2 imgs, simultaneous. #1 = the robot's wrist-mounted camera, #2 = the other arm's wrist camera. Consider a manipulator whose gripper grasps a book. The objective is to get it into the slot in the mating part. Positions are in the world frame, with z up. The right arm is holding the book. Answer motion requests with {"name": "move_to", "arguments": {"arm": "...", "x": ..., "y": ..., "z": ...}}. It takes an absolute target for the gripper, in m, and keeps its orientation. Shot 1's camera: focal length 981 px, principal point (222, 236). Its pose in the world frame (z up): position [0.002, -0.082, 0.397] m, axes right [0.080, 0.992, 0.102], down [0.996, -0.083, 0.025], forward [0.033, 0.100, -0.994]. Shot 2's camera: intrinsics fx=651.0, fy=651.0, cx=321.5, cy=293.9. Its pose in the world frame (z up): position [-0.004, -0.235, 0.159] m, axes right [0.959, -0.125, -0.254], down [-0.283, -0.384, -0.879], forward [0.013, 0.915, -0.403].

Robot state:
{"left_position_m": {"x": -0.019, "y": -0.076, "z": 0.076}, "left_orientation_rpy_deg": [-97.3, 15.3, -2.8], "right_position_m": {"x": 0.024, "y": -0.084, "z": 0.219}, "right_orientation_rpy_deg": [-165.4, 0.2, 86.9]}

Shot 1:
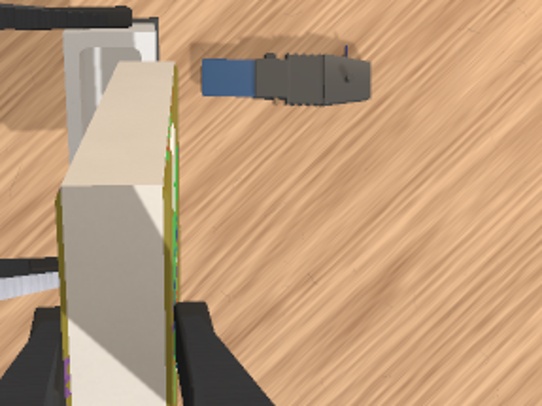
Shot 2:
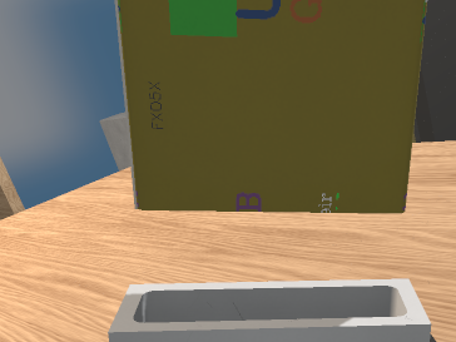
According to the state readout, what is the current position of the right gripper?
{"x": 0.024, "y": -0.084, "z": 0.219}
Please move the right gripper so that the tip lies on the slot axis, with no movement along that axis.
{"name": "move_to", "arguments": {"arm": "right", "x": 0.023, "y": -0.094, "z": 0.219}}
